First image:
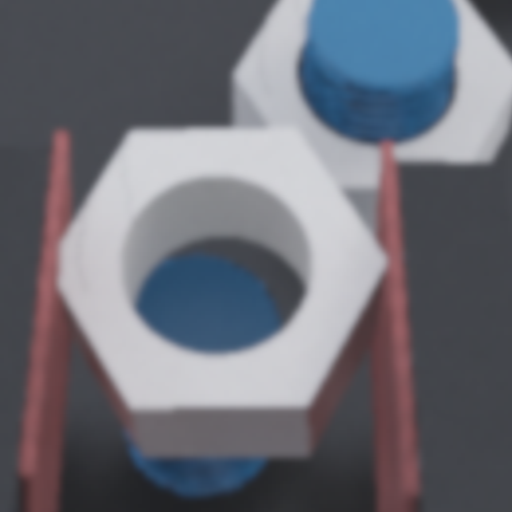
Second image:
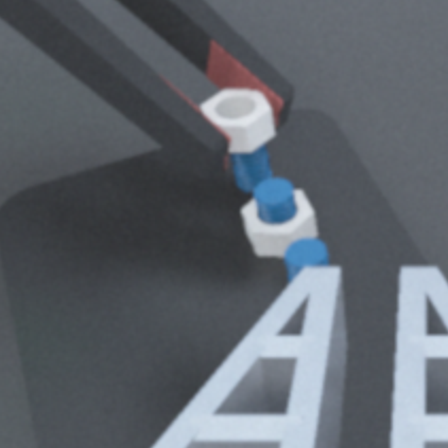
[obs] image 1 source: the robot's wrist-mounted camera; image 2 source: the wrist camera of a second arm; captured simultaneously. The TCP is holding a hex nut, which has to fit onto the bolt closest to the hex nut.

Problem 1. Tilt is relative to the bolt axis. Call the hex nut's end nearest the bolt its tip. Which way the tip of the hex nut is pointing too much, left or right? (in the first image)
It points too much to the right.
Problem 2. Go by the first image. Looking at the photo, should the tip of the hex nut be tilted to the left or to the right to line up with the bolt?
To the left.
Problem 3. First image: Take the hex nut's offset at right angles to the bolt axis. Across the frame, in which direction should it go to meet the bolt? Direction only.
left
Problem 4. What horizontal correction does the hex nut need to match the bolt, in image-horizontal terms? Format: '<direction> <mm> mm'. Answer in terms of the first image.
left 1 mm
